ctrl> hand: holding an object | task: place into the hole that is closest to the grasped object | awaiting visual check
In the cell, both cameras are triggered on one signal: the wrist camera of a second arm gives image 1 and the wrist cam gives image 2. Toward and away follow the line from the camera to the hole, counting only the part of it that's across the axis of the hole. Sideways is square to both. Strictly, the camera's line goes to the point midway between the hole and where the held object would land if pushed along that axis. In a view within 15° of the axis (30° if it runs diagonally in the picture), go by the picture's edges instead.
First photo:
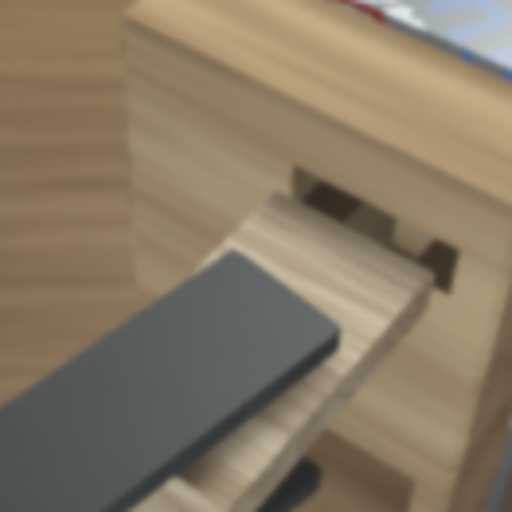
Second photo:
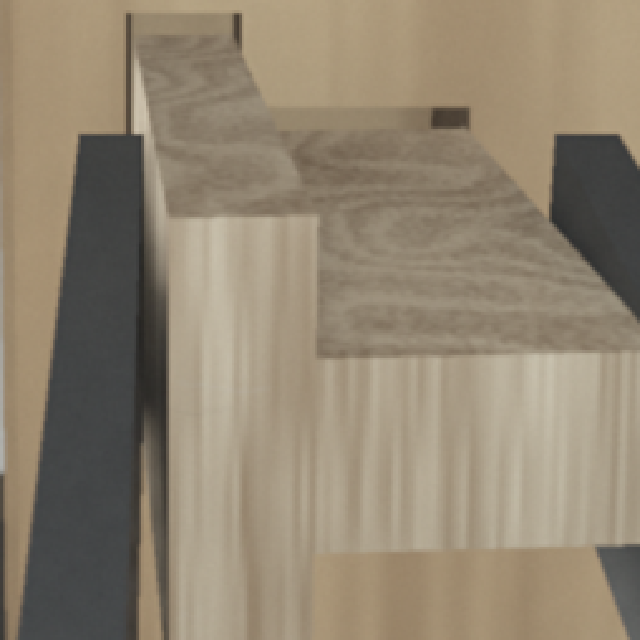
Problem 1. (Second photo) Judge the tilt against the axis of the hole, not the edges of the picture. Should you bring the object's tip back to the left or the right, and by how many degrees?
The right, 3.3°
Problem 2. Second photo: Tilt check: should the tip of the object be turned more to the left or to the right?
right
